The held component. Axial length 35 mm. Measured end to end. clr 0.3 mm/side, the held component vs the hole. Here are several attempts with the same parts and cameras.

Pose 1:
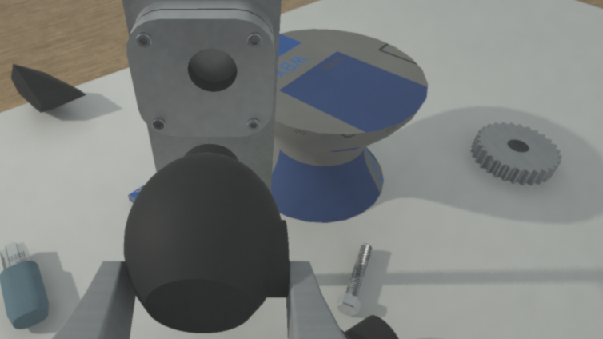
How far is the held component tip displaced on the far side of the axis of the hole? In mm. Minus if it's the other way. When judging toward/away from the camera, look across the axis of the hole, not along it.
2.3

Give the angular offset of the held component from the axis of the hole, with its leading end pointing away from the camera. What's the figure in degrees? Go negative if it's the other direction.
0
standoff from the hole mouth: 34.8 mm

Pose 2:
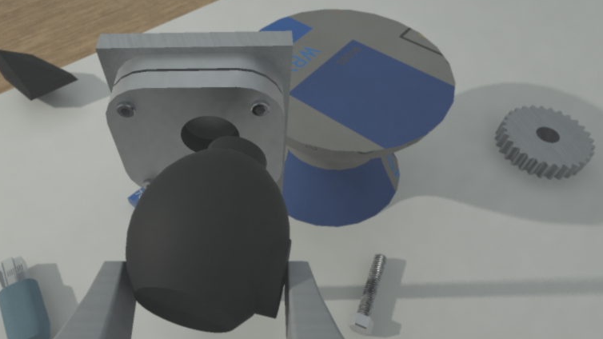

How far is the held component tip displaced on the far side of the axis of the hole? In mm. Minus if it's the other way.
-3.5

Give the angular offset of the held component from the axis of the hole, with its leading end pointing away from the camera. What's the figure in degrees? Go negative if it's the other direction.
-2
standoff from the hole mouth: 8.2 mm

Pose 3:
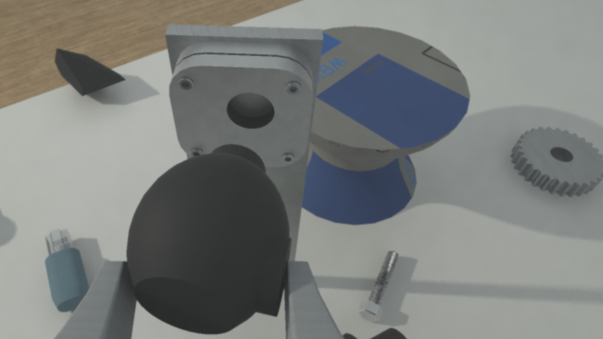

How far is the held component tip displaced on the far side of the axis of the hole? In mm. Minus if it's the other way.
-10.9

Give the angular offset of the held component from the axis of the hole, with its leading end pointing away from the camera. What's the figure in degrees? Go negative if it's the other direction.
3
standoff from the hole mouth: 30.1 mm

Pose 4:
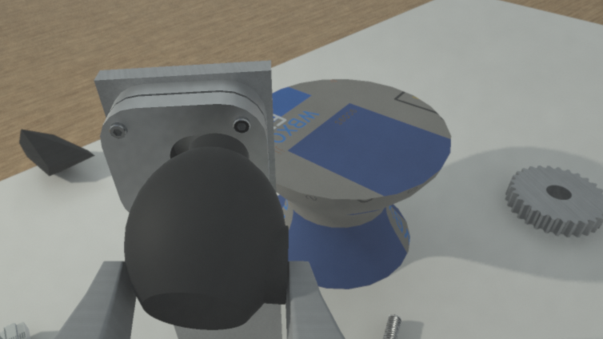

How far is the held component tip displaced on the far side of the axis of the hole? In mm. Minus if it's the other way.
-9.8

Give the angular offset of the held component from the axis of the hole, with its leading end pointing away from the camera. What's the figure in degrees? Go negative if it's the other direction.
-14
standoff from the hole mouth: 9.1 mm

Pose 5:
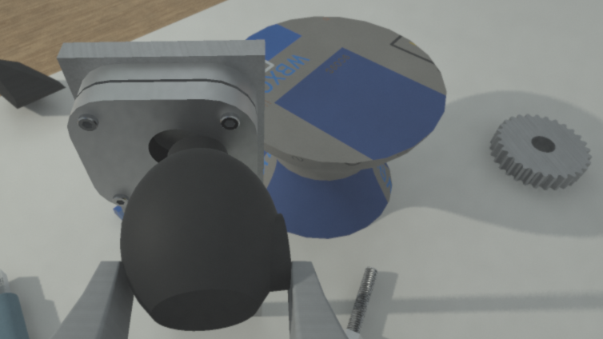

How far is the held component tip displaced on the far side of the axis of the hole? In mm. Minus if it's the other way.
-0.9

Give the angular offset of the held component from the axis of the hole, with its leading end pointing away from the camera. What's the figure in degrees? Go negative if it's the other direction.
1
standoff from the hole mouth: 1.3 mm

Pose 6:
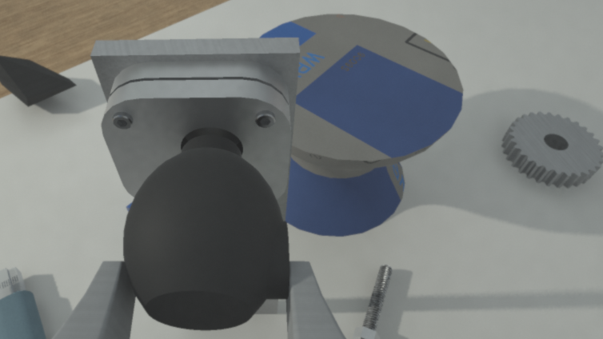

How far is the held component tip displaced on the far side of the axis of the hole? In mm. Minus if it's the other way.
0.0

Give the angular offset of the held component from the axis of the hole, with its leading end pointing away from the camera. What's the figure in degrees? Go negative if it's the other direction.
0
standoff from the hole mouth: 1.5 mm

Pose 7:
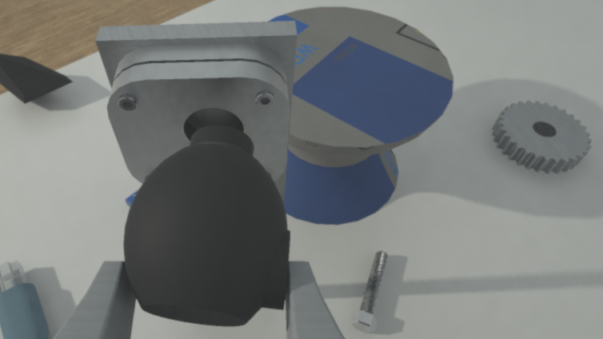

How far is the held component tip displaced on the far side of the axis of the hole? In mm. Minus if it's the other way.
-5.4

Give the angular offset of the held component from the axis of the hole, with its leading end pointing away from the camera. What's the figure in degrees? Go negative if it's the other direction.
-12
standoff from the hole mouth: 8.4 mm

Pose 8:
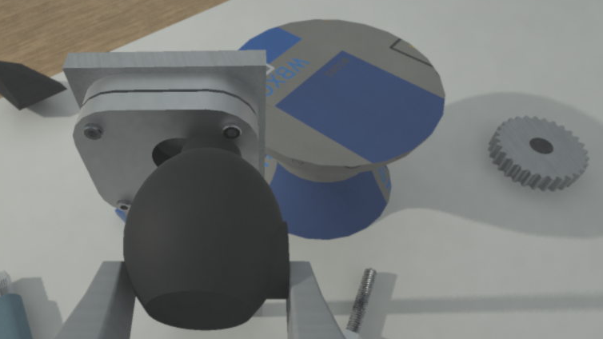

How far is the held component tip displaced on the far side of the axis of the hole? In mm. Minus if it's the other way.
-4.0

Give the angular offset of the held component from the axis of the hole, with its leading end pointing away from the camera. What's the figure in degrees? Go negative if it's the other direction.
0
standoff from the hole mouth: 1.2 mm
